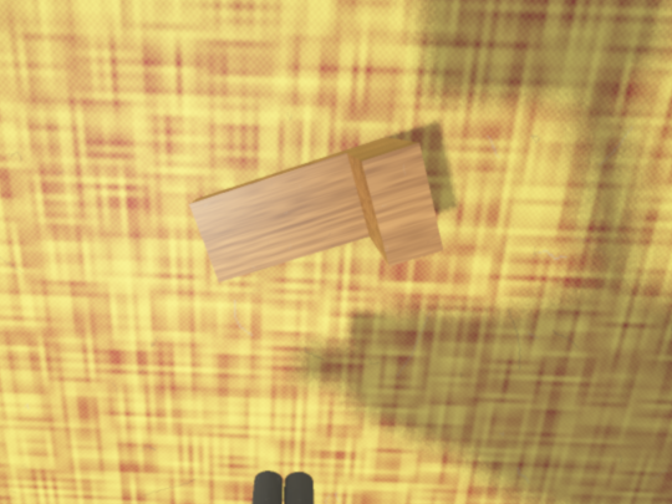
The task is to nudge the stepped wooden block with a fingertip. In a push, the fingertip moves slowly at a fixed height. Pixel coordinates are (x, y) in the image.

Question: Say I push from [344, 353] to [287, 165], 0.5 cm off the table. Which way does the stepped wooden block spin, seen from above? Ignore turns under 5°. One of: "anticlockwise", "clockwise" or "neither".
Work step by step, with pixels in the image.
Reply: In the image, it goes mostly up.
The center of mass is at [332, 205]. Projected to the push's height, it's at [330, 200].
The push's line passes left of the center of mass.
Pushing up, left of the center of mass, turns it clockwise.
Answer: clockwise
